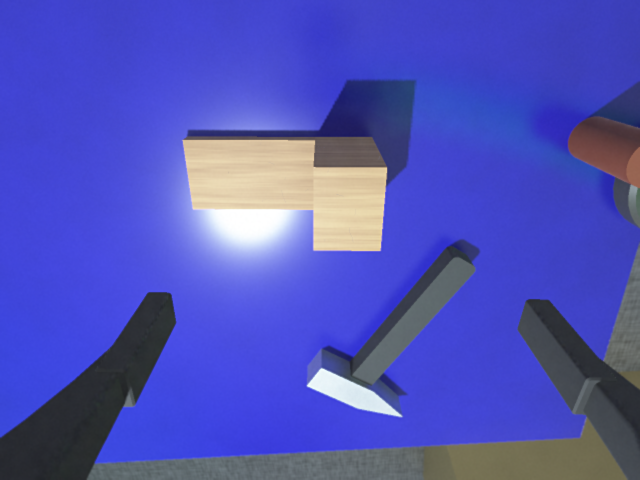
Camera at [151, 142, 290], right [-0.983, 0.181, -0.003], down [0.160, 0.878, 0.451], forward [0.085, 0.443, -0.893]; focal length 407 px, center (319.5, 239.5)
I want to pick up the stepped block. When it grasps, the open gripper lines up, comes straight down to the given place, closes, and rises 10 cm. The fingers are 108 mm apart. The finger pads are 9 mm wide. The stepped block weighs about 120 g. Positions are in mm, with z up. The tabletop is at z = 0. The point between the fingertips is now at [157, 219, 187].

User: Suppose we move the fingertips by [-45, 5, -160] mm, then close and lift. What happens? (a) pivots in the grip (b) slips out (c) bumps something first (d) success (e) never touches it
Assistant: c

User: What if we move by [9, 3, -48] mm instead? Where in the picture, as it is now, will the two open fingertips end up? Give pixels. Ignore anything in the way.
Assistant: [193, 248] and [449, 253]

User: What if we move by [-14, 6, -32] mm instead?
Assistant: [240, 265] and [521, 271]
